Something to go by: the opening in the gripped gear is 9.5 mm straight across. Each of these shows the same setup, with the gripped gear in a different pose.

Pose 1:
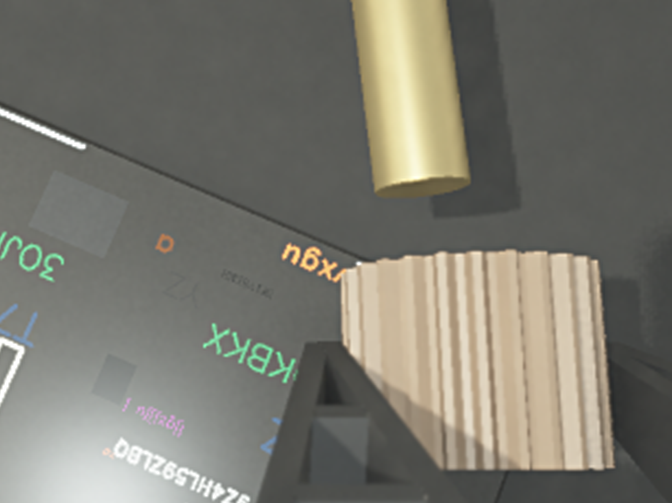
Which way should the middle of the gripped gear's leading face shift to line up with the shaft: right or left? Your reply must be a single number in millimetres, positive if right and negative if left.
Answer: -3.0
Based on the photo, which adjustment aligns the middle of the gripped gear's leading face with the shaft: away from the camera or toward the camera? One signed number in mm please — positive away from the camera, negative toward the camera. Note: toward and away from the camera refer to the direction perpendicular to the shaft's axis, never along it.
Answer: 1.0
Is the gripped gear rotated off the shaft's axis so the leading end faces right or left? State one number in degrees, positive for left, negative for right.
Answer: -4
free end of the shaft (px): (422, 187)
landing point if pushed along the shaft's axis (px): (454, 181)

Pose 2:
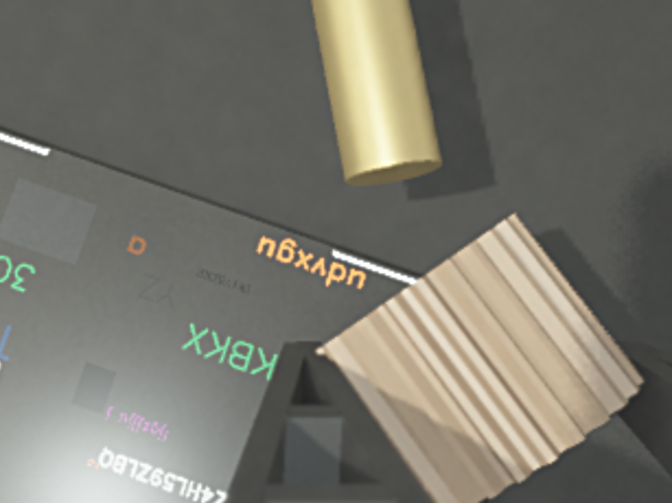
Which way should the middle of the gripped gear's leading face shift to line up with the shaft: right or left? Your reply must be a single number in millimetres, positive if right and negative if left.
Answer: 0.5
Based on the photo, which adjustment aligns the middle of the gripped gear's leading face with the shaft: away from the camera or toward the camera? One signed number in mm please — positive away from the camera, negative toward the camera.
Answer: -1.4
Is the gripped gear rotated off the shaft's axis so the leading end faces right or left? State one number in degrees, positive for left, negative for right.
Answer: 25
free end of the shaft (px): (393, 173)
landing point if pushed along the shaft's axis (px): (388, 177)

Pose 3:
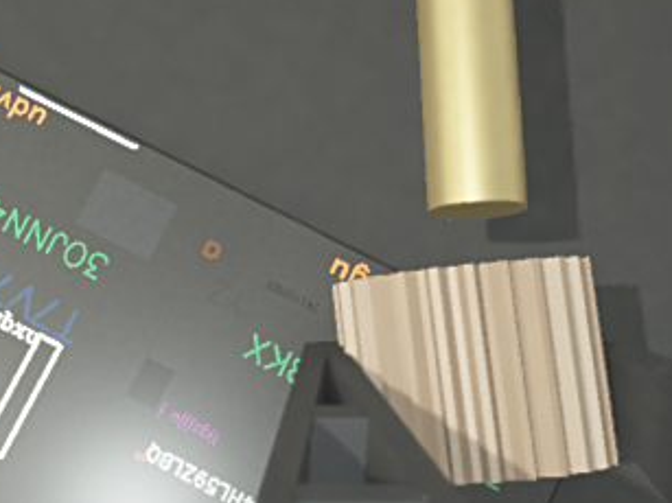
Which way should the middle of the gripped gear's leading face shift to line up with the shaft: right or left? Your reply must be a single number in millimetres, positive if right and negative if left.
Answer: 2.1
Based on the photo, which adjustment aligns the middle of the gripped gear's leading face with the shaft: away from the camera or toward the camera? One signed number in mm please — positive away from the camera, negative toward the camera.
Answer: 0.7
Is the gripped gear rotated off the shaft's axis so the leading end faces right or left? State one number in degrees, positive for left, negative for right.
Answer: 4
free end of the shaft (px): (477, 210)
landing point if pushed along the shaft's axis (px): (454, 209)

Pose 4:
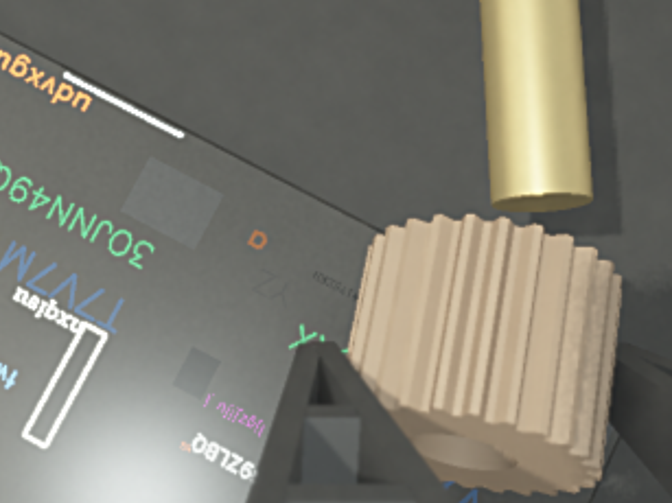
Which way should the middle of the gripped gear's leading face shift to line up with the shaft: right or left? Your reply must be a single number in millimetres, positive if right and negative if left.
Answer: 4.9
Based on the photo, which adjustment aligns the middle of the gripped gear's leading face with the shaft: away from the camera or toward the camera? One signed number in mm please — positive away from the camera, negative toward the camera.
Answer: -1.0
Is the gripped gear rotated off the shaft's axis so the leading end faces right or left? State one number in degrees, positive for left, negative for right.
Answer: -10
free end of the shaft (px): (541, 202)
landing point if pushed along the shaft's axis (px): (487, 208)

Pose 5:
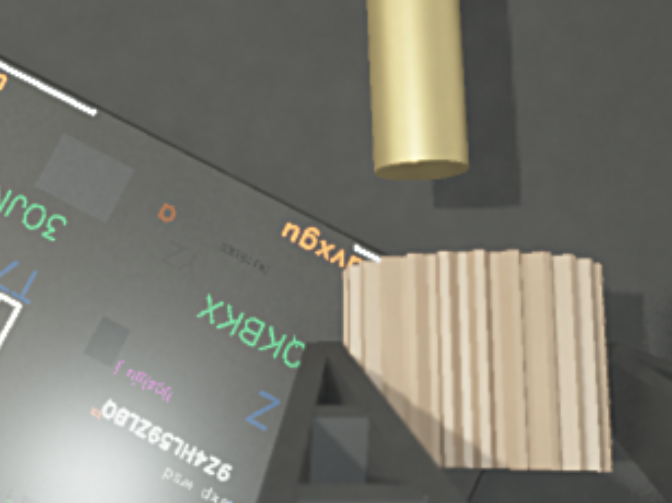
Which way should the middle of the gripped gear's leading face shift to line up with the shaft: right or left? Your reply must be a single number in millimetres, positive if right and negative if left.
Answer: -3.9
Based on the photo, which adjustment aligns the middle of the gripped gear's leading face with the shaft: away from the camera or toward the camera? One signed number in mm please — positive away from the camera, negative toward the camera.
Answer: 2.4
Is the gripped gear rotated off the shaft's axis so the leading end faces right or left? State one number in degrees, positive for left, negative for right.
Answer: -1
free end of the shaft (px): (421, 170)
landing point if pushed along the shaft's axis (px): (462, 162)

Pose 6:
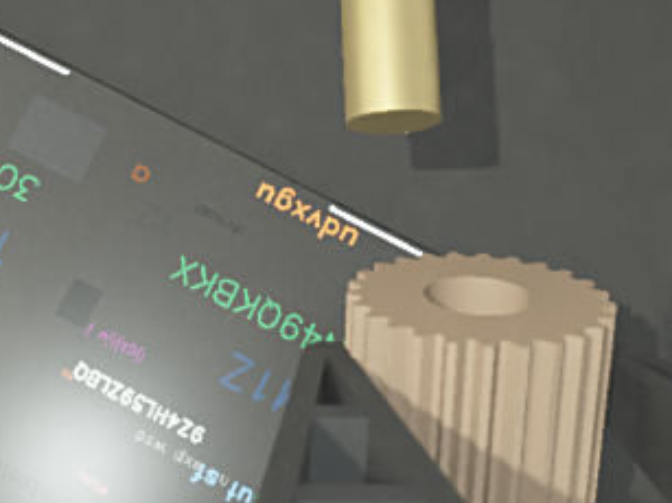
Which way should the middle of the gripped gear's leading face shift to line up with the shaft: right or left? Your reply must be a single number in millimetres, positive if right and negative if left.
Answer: -6.8
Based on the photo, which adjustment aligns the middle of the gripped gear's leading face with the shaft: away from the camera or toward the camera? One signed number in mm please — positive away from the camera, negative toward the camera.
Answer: 2.7
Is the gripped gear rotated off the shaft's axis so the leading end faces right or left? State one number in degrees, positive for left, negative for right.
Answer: -6
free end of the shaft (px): (393, 122)
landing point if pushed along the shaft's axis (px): (466, 109)

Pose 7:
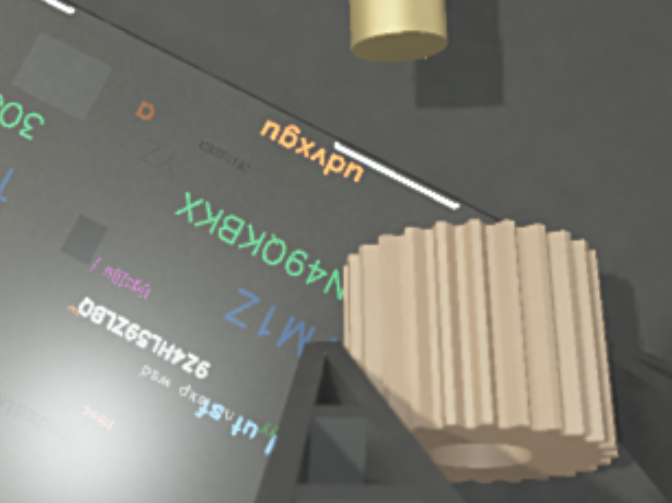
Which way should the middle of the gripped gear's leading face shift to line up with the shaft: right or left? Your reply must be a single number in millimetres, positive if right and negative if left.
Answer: -5.2
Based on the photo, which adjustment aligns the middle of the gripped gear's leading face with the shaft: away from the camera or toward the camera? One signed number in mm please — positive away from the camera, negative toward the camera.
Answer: -4.2
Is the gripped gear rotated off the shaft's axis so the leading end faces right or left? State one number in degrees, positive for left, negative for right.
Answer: 0
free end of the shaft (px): (399, 47)
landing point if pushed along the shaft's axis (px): (454, 56)

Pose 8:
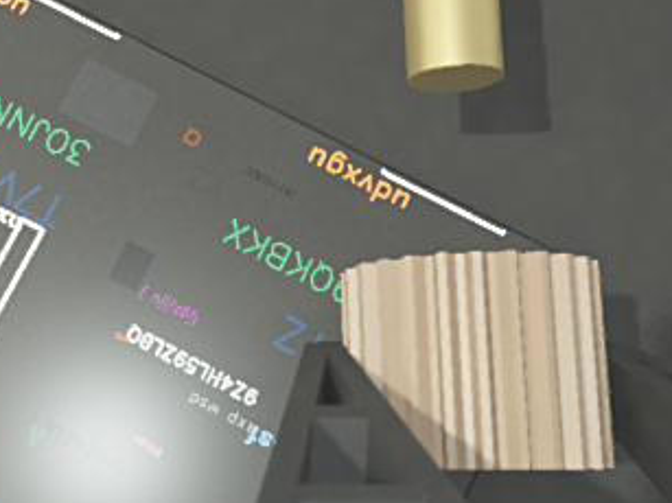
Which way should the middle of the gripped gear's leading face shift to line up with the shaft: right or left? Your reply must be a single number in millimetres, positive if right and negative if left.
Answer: 0.0
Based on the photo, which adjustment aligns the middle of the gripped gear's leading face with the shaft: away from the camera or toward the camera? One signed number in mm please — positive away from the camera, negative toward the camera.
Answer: 0.0
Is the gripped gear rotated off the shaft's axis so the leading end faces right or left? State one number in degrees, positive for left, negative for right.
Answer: 0
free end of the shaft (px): (455, 78)
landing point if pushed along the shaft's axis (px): (455, 78)
